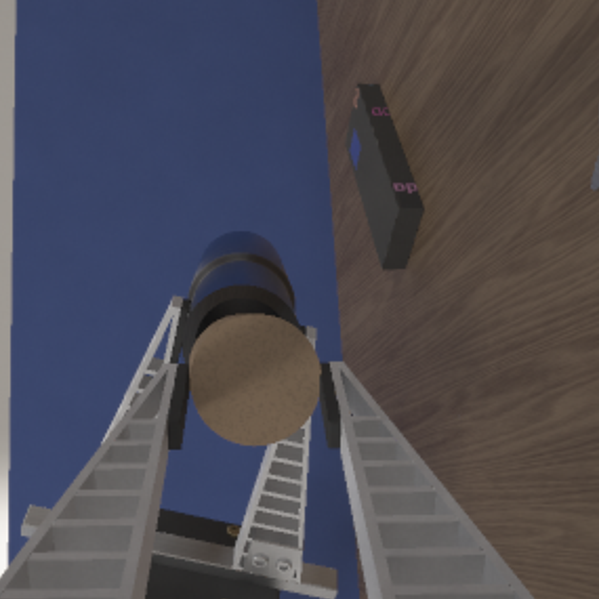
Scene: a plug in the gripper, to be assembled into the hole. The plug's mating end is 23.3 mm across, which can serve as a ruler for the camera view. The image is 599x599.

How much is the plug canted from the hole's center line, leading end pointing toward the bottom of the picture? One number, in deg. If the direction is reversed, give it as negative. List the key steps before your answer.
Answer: Leading end at [232, 359]
30 mm back along its center line: [246, 371]
If it were straight, that would be at [232, 394]
The difference has a component of 22.0 px toward the top of the picture
At about 4.71 px/mm, that's 22.0 / 4.71 = 4.7 mm
Its tail end leans asin(4.7 / 30) = 9° that way, so its leading end points toward the bottom of the picture
Answer: 9
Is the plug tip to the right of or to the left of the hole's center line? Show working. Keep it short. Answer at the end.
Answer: Leading end at [232, 359], hole at [242, 344]
Gap along the axis ≈ 9.5 mm
Pushed straight in, it lands at [233, 350]
Its miss has a component of 8.9 px left
Scale that way ≈ 3.98 px/mm
Offset = 8.9 / 3.98 = 2.2 mm
Answer: Left
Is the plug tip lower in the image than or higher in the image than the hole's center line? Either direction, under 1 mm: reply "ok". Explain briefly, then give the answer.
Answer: Leading end at [232, 359], hole at [242, 344]
Gap along the axis ≈ 9.5 mm
Pushed straight in, it lands at [233, 350]
Its miss has a component of 6.0 px toward the bottom of the picture
Scale that way ≈ 3.87 px/mm
Offset = 6.0 / 3.87 = 1.6 mm
Answer: Lower
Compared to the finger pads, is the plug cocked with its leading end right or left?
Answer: Left
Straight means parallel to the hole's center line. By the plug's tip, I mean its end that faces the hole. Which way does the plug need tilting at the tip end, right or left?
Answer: Right
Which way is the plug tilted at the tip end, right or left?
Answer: Left
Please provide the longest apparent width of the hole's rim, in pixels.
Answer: 94 px
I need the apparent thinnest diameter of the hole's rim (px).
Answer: 91 px
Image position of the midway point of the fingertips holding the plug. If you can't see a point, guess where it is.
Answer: [253, 375]
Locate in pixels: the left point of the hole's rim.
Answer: [194, 344]
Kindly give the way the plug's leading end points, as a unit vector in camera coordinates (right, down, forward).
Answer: [-0.12, -0.06, 0.99]
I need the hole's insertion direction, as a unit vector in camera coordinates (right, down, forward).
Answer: [-0.01, -0.22, 0.98]
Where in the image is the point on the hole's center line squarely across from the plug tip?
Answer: [242, 353]
